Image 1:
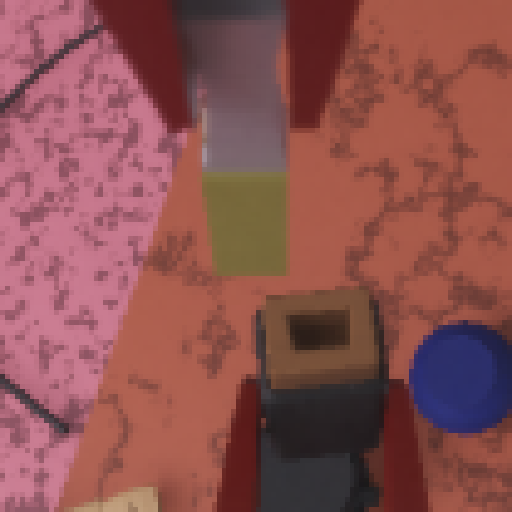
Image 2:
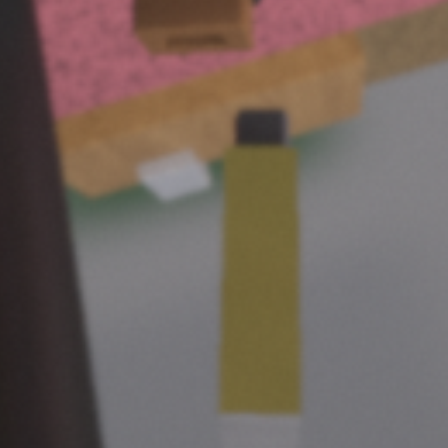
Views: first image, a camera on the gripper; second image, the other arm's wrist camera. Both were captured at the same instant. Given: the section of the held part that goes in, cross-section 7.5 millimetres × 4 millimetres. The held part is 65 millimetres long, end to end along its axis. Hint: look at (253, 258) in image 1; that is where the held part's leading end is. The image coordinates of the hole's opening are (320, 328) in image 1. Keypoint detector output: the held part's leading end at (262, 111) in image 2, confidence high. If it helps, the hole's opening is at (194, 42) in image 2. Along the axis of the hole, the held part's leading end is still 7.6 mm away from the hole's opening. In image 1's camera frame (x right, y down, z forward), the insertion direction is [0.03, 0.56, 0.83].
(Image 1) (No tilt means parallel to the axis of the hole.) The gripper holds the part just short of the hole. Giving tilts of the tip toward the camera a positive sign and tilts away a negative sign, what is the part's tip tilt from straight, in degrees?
-2°

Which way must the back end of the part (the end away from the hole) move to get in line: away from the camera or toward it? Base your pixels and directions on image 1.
Away from the camera
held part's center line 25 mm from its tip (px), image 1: (247, 178)

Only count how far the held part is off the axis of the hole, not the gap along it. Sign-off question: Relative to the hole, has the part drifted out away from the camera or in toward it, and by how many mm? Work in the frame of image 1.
Out away from the camera, 7.4 mm

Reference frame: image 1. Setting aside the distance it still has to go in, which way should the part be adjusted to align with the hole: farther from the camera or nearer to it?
Nearer
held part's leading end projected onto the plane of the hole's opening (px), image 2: (260, 56)
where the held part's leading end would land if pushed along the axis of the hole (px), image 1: (256, 280)

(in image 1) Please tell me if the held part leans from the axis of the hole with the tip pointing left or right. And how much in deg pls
1° left

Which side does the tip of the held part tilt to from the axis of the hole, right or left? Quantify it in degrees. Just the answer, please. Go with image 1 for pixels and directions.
1° left

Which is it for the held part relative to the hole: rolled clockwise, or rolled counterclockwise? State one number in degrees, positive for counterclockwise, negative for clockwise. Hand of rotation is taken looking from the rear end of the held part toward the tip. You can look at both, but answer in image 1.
-6
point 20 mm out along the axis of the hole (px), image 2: (192, 203)
